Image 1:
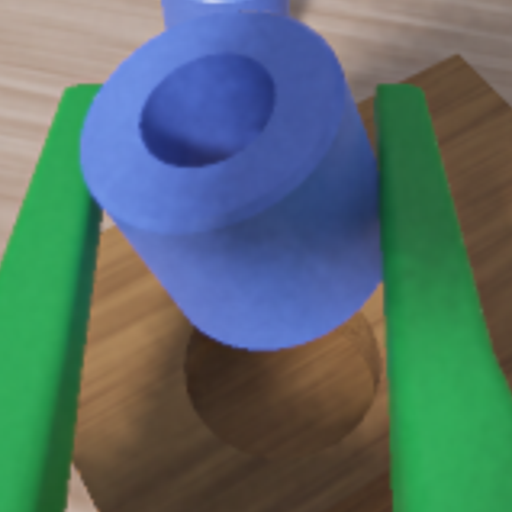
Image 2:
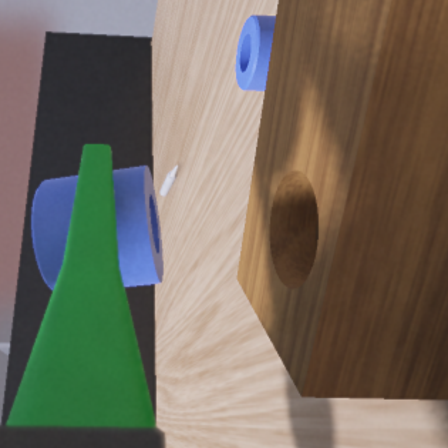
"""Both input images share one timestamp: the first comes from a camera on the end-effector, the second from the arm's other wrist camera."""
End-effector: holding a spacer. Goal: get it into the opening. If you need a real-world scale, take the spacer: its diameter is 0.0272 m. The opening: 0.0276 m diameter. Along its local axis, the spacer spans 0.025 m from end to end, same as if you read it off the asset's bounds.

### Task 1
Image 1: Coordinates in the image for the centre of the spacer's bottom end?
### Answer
(279, 240)
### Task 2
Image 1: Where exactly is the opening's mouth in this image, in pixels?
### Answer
(282, 362)
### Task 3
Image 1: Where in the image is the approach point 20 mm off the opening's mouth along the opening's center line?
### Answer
(280, 292)
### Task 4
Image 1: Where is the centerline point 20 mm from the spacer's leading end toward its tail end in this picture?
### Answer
(223, 138)
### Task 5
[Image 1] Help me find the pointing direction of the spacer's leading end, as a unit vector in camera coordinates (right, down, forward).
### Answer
[0.26, 0.59, 0.76]
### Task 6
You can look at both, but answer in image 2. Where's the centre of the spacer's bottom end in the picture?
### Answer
(154, 223)
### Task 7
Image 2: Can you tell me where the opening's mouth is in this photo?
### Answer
(291, 229)
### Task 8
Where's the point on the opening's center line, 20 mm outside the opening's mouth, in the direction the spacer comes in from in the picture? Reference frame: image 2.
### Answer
(206, 226)
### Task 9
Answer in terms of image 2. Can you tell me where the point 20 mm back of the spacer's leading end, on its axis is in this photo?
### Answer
(71, 234)
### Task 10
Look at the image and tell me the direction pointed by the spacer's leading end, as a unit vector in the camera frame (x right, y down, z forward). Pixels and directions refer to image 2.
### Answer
[0.98, -0.12, -0.17]
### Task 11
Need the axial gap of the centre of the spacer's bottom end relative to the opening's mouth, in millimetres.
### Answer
32.2 mm
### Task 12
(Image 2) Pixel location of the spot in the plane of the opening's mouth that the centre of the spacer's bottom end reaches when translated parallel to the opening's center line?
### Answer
(291, 228)
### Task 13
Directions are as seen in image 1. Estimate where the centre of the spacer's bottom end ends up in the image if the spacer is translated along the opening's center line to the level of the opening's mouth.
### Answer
(283, 362)
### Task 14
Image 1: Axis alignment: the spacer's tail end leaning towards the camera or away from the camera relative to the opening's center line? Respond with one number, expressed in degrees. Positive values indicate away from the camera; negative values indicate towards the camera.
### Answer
1
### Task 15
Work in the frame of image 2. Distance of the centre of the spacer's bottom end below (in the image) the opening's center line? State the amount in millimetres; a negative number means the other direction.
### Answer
-0.1
